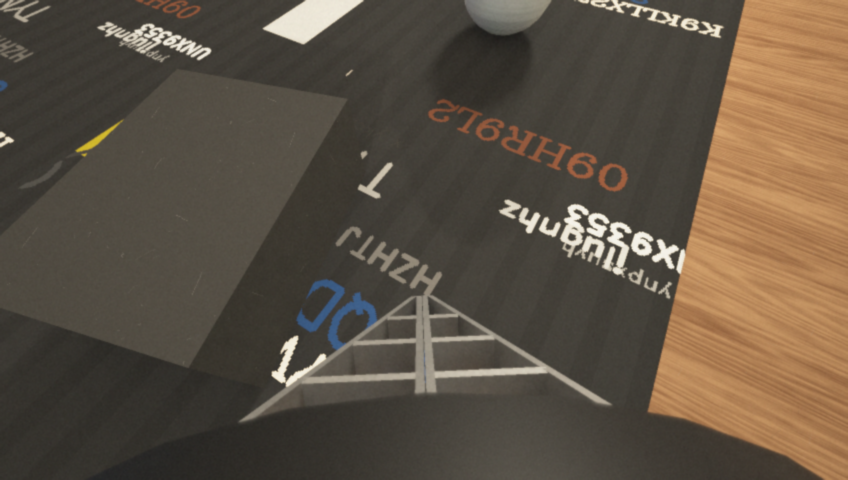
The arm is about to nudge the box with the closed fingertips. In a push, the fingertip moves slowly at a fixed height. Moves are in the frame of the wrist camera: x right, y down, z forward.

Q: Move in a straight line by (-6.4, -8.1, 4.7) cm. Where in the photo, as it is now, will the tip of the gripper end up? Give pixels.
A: (286, 116)

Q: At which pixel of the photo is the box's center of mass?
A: (216, 214)

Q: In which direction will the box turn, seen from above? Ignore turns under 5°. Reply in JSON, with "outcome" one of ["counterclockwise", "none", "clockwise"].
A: {"outcome": "counterclockwise"}

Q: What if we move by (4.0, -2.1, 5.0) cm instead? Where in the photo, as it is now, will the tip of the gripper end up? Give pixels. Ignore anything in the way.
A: (506, 244)

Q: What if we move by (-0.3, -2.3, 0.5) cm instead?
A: (414, 241)

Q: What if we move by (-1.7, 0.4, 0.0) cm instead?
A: (369, 322)

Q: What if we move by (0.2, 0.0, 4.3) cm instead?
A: (428, 290)

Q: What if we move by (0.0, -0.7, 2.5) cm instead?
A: (422, 279)

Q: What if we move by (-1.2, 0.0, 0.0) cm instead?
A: (386, 311)
